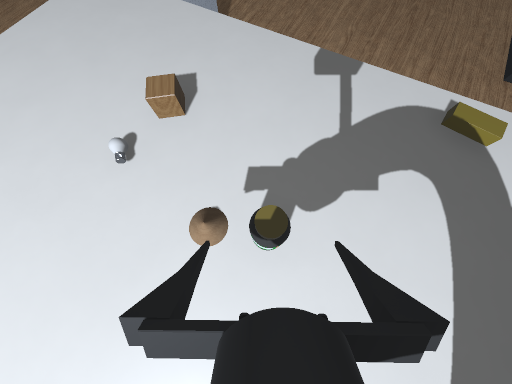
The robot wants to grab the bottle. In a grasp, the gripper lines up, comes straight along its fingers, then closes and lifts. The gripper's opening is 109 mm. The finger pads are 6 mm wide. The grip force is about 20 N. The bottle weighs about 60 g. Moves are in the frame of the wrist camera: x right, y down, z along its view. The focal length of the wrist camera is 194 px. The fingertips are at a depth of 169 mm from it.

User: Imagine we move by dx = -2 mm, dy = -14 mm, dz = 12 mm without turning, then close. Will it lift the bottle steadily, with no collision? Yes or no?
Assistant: Yes

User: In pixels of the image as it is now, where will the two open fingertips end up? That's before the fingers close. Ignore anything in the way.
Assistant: (211, 224) and (327, 224)

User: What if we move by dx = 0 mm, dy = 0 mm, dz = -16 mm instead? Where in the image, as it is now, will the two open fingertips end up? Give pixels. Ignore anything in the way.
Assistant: (205, 247) and (342, 248)

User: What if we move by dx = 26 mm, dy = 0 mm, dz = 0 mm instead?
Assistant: (239, 242) and (365, 243)

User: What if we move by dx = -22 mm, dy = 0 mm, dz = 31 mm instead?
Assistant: (195, 234) and (300, 235)

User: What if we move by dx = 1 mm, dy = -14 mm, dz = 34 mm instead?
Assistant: (218, 220) and (322, 220)

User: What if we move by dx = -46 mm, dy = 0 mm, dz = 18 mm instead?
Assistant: (166, 238) and (279, 238)

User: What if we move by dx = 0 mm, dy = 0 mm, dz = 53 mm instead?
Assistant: (220, 230) and (315, 230)

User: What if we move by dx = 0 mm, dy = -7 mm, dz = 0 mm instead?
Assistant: (209, 234) and (334, 234)

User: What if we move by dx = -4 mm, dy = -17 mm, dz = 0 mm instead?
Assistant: (204, 223) and (330, 223)
